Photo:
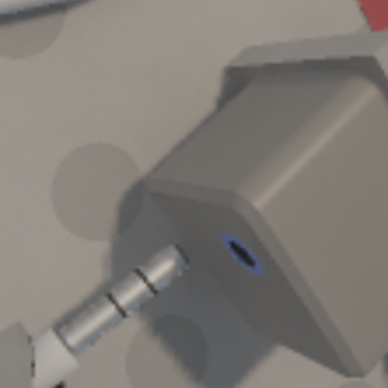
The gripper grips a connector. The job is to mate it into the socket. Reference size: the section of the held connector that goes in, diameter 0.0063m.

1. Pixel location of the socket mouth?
(242, 254)
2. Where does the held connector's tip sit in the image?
(182, 252)
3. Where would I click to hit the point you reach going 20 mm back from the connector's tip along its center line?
(104, 314)
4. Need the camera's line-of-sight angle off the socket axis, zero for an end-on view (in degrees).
73
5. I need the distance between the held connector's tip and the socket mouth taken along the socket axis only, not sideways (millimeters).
5.1
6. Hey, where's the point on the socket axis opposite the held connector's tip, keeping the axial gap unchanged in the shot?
(224, 272)
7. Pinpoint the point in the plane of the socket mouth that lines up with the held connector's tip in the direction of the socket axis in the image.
(199, 235)
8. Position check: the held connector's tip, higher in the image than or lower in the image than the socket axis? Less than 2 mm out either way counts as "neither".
Higher
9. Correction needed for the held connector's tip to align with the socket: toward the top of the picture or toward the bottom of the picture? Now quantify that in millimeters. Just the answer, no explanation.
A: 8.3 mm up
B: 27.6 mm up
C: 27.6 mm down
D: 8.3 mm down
D
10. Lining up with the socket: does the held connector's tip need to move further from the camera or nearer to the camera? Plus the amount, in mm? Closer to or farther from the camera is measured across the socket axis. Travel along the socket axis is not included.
Can't tell exactly from this view: somewhere between 14.0 mm nearer and 4.0 mm nearer. A closer look or another angle would help.
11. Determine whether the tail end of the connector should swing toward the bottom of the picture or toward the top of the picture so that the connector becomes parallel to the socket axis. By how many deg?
5° down
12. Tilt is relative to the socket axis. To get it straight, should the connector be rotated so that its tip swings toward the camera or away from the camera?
Away from the camera
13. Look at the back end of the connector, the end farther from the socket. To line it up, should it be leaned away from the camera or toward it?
Toward it
